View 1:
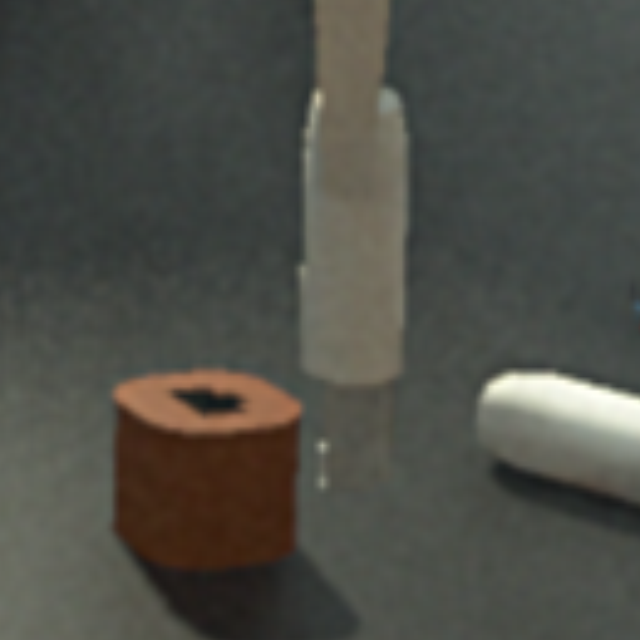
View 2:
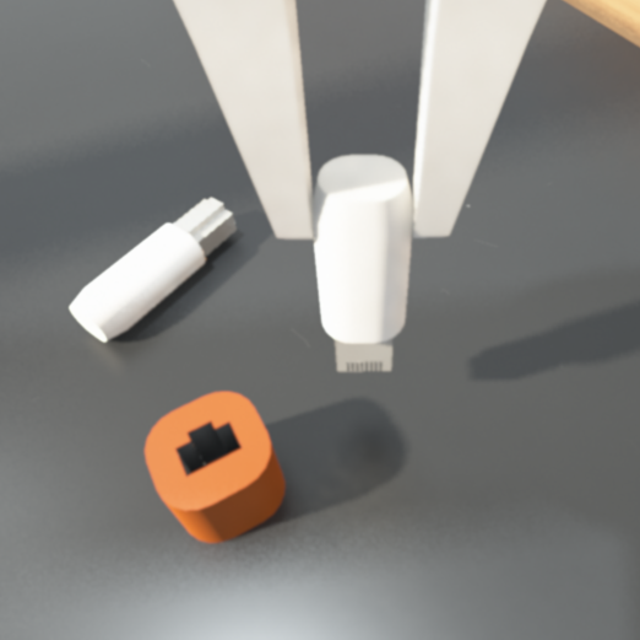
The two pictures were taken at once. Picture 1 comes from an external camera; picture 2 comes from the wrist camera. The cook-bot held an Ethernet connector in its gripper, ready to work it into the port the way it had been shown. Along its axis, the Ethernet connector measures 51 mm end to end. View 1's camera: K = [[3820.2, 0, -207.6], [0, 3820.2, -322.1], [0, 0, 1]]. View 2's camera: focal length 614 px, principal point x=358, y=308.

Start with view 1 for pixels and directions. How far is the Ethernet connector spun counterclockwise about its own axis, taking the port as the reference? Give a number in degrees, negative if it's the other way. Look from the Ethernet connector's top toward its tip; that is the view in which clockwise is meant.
-29.1
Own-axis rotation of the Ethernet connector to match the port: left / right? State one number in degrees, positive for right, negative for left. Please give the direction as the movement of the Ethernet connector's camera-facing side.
29.1
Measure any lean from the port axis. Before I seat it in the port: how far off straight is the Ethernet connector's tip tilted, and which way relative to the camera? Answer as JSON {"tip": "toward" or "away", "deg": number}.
{"tip": "away", "deg": 2.5}
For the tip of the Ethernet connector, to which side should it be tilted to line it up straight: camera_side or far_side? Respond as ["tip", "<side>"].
["tip", "camera_side"]
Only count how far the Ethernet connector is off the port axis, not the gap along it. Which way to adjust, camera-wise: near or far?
Far.
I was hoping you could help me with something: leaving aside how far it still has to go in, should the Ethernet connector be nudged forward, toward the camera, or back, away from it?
back
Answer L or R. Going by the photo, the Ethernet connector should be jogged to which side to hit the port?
L
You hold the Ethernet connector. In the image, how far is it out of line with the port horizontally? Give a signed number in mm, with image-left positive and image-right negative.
-19.5 mm
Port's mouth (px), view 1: x=205, y=401
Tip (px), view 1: x=348, y=475
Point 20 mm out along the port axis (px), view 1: x=210, y=263
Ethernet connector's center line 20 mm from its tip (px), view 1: x=352, y=329
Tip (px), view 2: x=364, y=358
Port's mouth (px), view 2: x=208, y=448
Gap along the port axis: 1.8 mm
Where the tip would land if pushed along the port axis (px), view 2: x=364, y=363
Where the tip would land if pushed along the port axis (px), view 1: x=348, y=488
